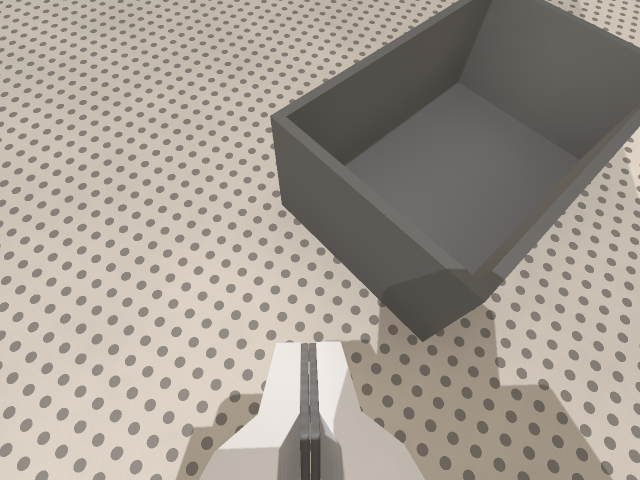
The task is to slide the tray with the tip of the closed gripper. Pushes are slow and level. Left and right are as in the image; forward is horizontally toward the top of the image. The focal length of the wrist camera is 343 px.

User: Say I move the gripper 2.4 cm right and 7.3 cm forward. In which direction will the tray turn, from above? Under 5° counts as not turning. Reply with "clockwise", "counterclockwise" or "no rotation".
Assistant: clockwise

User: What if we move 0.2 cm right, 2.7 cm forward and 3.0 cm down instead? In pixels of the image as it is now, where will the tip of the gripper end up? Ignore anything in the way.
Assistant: (314, 307)

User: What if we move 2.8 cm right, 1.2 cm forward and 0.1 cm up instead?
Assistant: (404, 326)
